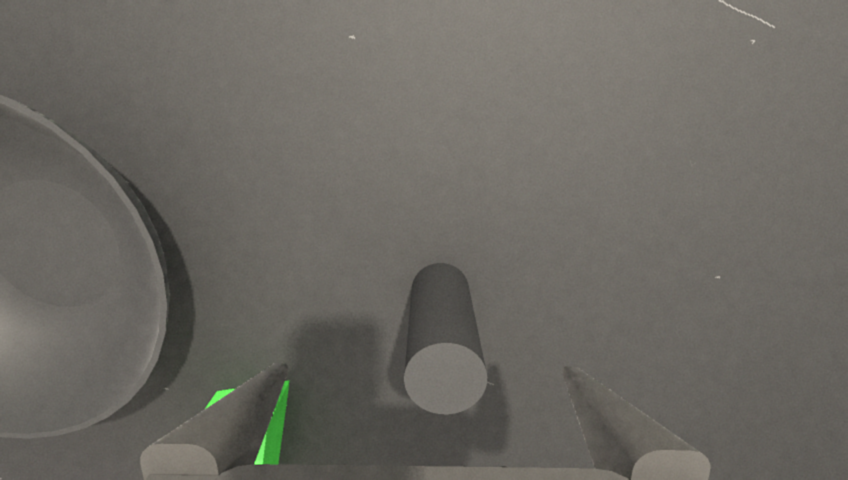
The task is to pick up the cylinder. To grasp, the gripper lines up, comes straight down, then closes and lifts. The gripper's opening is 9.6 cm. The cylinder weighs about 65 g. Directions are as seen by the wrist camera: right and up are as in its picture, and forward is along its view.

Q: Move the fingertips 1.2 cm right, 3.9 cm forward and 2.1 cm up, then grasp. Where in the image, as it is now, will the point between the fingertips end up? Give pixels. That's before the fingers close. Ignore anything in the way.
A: (452, 295)

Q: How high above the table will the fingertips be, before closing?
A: 6.0 cm

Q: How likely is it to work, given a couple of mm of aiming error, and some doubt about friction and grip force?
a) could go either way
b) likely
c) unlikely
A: c

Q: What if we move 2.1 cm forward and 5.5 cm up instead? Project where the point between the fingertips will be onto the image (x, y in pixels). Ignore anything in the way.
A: (425, 216)

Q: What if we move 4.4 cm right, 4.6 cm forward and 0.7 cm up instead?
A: (521, 326)
